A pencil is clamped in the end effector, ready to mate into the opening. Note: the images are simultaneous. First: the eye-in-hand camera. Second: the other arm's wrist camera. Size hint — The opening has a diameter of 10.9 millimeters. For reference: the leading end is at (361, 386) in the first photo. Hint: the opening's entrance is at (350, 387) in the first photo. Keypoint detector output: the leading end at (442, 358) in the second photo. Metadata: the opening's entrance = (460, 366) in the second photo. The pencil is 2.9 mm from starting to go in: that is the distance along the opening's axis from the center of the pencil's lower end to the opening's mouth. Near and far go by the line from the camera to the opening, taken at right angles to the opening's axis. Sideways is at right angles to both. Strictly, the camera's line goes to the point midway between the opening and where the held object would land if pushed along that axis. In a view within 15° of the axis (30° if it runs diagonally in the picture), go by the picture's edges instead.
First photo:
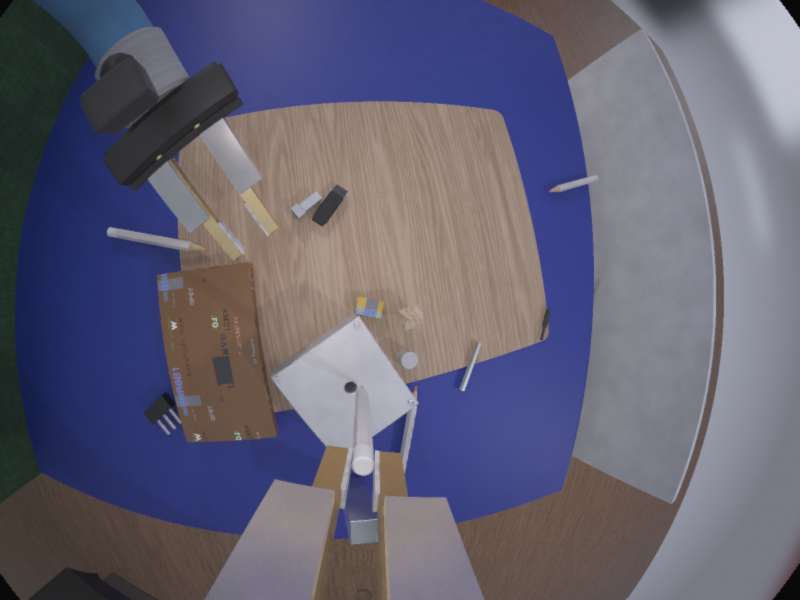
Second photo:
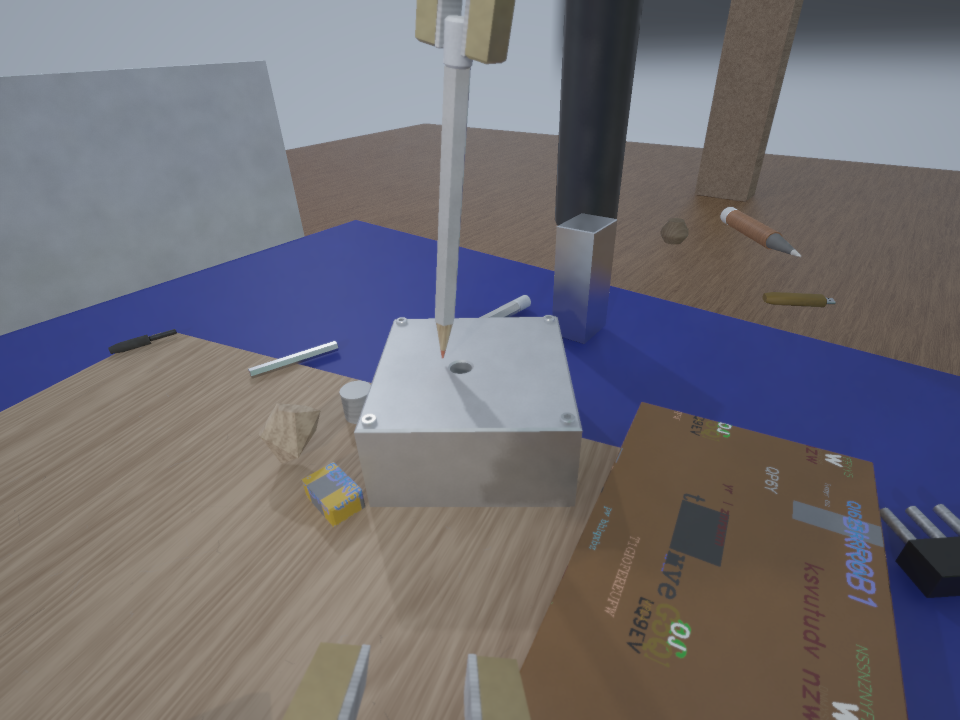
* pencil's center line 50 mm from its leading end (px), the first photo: (362, 403)
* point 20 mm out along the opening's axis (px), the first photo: (353, 394)
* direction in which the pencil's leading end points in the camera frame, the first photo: [-0.11, 0.04, 0.99]
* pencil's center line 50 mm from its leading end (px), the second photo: (447, 267)
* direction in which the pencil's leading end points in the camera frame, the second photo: [-0.09, 0.77, 0.63]
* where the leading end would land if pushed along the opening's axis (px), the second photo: (443, 363)
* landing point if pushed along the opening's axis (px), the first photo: (361, 385)
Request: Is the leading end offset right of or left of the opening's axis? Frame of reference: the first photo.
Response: right
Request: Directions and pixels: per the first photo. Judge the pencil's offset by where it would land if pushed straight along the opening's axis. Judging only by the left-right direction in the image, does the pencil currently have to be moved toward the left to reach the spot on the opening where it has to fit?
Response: Yes
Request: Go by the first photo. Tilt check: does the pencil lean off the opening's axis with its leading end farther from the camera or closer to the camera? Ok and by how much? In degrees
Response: farther, 5°
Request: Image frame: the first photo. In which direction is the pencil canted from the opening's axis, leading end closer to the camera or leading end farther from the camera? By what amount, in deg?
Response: farther, 5°
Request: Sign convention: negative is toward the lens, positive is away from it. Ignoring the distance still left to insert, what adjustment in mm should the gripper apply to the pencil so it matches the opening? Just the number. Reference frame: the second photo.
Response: -5
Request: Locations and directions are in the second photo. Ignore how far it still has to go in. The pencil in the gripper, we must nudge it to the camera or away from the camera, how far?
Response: To the camera, 5 mm.
